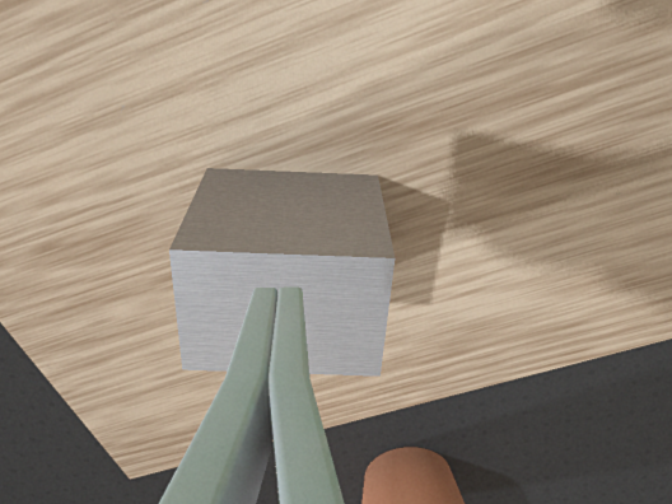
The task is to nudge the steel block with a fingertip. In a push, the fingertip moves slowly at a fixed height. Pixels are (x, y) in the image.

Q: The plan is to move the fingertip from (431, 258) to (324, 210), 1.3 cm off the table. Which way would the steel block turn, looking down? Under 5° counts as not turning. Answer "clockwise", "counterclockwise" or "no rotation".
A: counterclockwise
